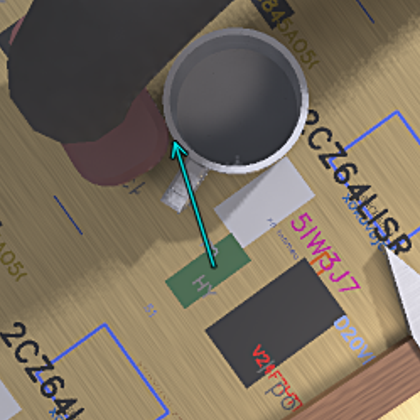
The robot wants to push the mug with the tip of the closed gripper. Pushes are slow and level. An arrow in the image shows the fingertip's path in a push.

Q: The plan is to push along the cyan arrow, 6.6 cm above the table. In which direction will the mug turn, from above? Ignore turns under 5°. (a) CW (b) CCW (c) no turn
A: a
